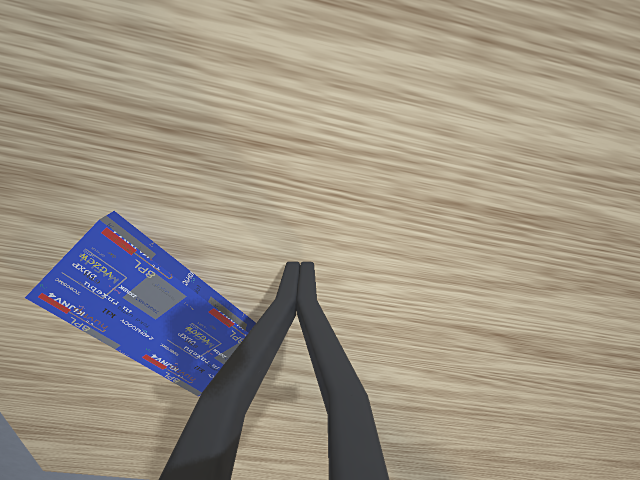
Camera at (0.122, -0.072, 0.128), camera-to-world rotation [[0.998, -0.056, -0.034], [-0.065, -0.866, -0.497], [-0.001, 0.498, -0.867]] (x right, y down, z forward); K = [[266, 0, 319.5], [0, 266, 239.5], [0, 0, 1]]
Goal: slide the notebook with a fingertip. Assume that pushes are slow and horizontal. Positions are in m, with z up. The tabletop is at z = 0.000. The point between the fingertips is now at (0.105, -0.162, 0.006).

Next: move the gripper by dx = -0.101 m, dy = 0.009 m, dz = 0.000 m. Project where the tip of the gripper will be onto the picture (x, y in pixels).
(121, 267)

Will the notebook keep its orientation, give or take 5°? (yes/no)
no
